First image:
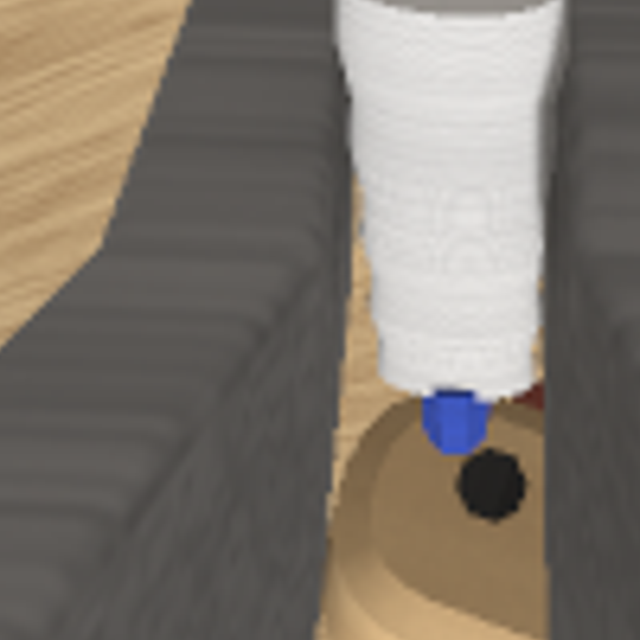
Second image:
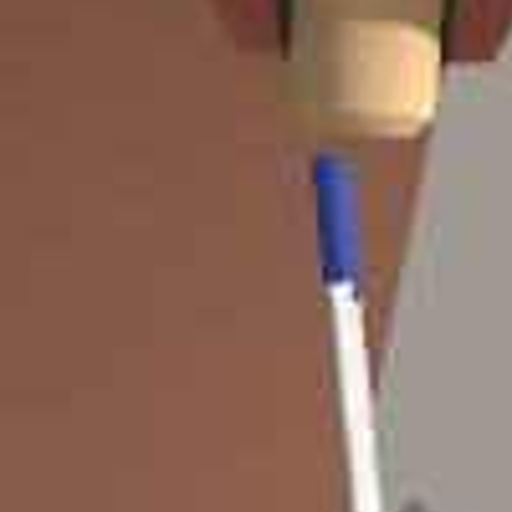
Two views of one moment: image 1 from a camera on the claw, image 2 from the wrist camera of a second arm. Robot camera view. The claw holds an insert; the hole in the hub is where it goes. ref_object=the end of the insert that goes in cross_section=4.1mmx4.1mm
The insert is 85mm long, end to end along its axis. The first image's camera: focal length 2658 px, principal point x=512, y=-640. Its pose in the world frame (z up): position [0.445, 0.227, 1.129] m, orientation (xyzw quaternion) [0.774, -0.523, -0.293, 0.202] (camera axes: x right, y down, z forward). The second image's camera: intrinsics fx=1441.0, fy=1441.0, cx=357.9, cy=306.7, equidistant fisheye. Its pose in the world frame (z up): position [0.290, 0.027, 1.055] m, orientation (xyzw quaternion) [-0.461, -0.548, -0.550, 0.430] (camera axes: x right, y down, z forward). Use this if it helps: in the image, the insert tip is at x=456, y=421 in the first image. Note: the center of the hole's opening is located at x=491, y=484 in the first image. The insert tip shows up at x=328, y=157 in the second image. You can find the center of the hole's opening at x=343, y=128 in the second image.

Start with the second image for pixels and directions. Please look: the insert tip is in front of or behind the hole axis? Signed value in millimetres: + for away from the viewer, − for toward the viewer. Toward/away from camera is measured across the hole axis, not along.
3.5

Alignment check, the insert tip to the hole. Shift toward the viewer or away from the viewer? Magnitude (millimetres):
3.5 mm toward

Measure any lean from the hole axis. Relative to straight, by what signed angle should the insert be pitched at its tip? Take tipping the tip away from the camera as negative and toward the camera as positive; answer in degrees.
-3°

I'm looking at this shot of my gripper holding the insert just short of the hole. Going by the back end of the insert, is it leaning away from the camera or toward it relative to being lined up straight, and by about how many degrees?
Away from the camera, 3°

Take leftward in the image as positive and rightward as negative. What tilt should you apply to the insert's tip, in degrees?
-9°

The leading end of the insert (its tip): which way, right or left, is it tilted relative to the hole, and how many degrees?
Left, 9°
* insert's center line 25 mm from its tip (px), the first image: x=455, y=333
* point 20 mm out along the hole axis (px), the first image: x=528, y=378
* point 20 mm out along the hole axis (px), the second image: x=333, y=292
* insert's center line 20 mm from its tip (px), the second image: x=345, y=316
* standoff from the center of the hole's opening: 3.9 mm
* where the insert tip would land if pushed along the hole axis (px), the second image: x=330, y=126
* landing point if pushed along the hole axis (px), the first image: x=450, y=441

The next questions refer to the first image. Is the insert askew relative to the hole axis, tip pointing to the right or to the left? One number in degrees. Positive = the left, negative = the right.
-3

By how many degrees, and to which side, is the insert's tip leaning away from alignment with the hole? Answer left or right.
3 degrees, right
